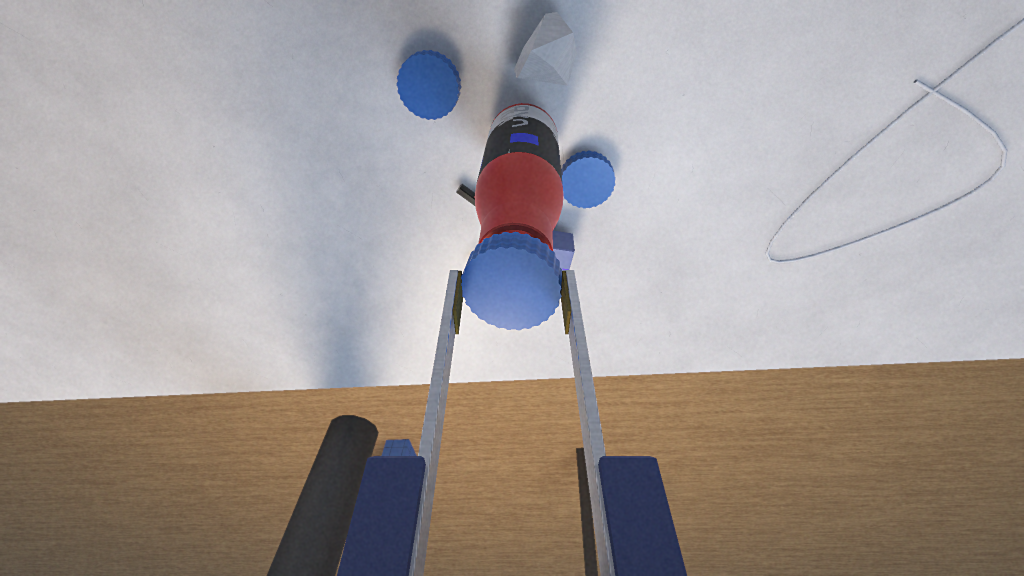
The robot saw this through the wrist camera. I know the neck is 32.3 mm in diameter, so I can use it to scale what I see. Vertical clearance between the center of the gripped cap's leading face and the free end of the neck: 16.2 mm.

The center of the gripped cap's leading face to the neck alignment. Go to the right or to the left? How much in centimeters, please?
0.02 cm left
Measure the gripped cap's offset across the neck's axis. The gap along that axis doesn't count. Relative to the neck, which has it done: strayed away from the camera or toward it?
toward
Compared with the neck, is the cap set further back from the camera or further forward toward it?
Further forward
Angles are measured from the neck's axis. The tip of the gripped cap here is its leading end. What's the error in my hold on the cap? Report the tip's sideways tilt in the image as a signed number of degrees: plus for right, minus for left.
5°
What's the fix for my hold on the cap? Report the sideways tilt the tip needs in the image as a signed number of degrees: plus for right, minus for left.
-5°
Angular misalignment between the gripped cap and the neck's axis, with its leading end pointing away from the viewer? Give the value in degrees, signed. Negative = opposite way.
3
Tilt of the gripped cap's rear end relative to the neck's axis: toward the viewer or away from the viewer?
Toward
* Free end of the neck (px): x=514, y=257
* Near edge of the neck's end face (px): x=517, y=225
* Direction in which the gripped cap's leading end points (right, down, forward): [0.13, -0.57, 0.81]
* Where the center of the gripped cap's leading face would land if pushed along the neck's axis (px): x=515, y=251
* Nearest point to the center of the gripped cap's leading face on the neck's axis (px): x=513, y=280
